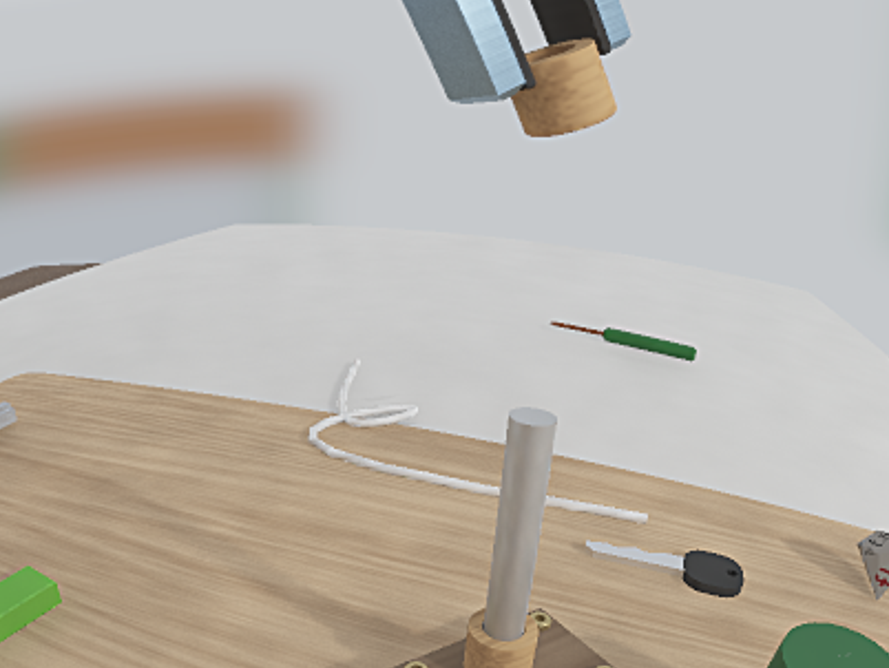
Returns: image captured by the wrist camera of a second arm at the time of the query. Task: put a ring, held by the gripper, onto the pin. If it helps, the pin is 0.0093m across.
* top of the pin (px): (533, 416)
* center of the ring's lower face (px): (571, 120)
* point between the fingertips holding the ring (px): (546, 71)
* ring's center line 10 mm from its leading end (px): (550, 65)
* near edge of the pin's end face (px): (531, 425)
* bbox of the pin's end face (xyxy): [508, 407, 557, 425]
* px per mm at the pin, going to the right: 5.3
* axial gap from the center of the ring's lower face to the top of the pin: 54.8 mm
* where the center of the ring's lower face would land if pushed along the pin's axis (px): (540, 422)

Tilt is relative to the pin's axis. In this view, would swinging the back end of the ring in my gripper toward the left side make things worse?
Yes

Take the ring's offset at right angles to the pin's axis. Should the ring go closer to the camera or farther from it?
Farther

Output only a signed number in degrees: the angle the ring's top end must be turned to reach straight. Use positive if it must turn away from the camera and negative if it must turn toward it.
18
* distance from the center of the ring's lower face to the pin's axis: 3.1 mm
